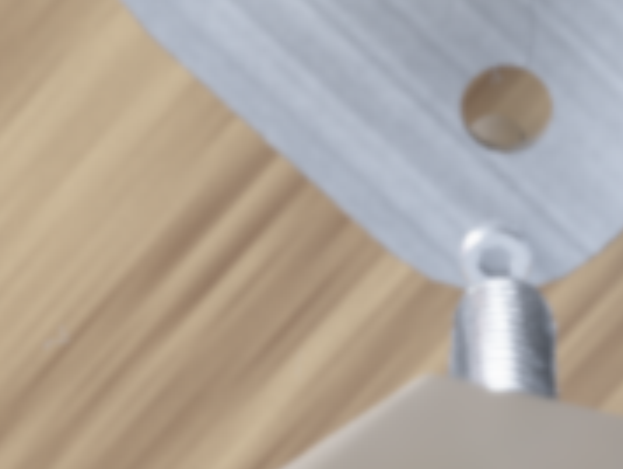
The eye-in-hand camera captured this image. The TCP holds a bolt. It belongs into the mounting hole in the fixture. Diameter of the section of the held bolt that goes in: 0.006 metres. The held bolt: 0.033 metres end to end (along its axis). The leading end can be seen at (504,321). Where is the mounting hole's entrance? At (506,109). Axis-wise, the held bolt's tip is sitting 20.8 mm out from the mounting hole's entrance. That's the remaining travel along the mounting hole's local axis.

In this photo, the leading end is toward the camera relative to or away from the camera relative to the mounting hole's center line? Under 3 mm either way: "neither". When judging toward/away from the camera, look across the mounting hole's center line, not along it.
Away
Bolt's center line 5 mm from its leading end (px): (503,367)
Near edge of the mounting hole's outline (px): (505,64)
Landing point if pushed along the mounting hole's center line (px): (502,175)
